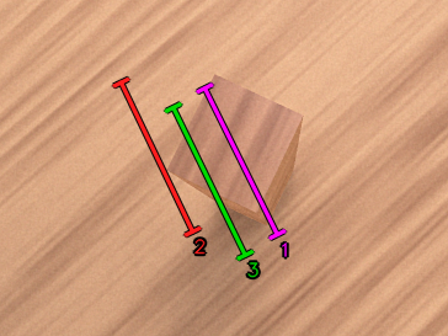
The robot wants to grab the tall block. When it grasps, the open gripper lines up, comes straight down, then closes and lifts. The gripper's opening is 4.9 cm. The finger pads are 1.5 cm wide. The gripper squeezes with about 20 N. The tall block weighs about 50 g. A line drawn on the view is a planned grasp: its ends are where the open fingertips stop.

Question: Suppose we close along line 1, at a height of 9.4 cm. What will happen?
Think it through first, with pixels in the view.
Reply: Open fingertips: (204, 88) and (277, 234)
Way in: clear.
The fingers overlap it by 3.1 cm from their tips.
Width at the pads: 3.5 cm
Once gripped, the pads press on it head-on.
Weight: about 50 g
Center of mass: (247, 170), 0.1 cm horizontally from the middle of where it's gripped
The pads can hold that.
Answer: It's held firmly, and lifts cleanly.
